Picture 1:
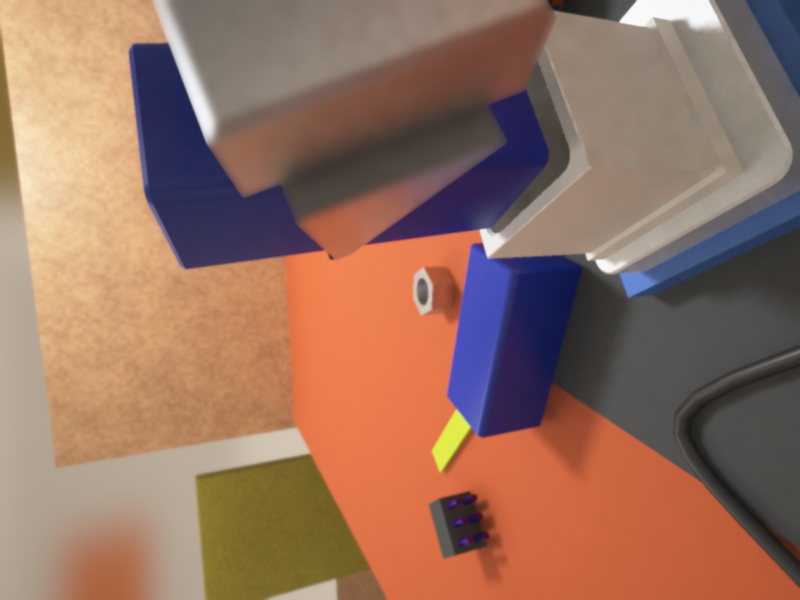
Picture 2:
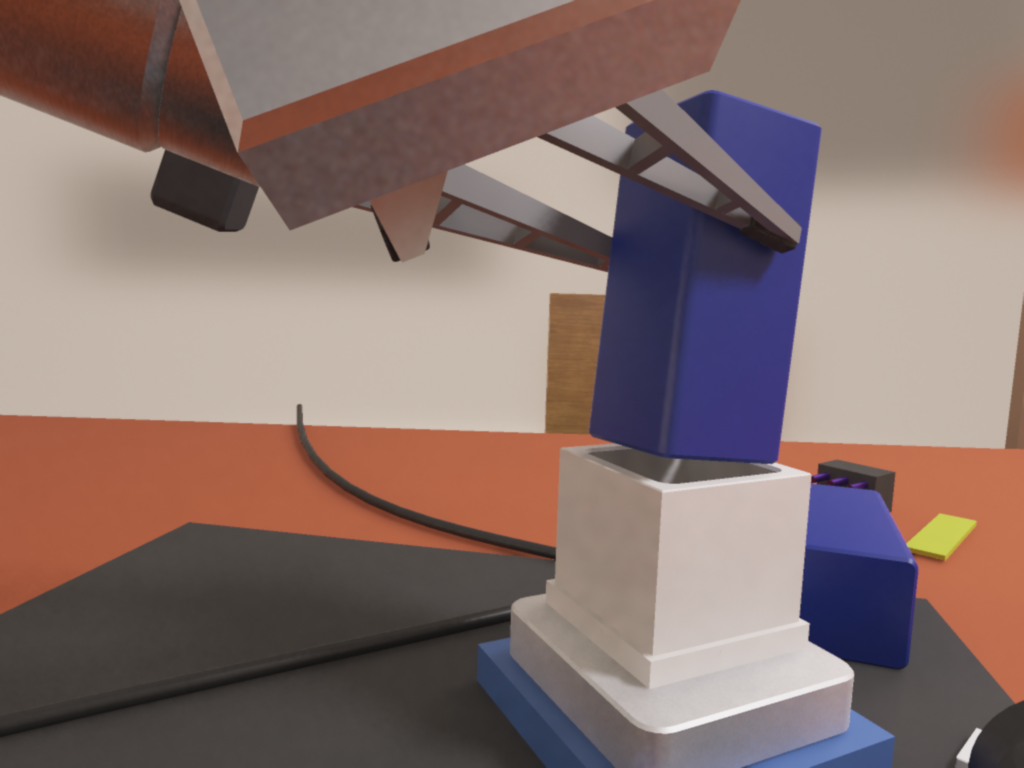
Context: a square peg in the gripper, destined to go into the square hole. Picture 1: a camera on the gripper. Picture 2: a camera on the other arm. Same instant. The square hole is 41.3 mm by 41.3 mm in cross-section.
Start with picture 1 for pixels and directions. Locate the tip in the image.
[498, 140]
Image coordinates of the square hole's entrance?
[506, 145]
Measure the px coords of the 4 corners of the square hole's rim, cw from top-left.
[525, 35], [571, 161], [490, 238], [460, 133]
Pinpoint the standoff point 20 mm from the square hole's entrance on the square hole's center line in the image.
[447, 142]
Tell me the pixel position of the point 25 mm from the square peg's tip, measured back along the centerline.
[419, 146]
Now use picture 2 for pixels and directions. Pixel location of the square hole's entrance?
[679, 459]
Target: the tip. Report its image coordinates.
[678, 449]
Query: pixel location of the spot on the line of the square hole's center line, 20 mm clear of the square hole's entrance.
[683, 392]
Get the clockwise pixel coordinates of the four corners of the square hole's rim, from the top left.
[582, 449], [689, 440], [784, 470], [665, 484]
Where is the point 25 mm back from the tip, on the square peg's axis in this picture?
[689, 364]
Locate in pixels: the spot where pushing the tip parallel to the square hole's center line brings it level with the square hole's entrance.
[678, 460]
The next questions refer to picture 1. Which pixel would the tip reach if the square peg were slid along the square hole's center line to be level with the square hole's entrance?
[507, 140]
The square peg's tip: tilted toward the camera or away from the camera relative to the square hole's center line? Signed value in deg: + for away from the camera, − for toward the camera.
-4
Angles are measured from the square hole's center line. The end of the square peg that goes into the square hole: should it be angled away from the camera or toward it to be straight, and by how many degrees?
Away from the camera, 4°
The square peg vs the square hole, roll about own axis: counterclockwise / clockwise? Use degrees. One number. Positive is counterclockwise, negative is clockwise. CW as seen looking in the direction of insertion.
-2
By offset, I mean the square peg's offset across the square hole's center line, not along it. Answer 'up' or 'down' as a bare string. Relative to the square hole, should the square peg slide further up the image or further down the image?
down
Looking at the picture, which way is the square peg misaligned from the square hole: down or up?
Up
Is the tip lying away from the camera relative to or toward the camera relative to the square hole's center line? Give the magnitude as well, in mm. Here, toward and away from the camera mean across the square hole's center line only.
0.2 mm toward
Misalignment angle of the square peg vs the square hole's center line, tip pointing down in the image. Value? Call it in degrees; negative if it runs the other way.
-6
